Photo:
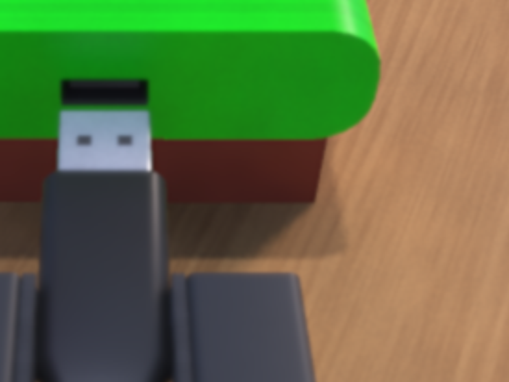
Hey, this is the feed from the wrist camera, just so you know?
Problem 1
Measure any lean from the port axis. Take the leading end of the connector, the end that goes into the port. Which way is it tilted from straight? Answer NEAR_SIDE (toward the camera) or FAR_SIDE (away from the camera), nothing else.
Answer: NEAR_SIDE
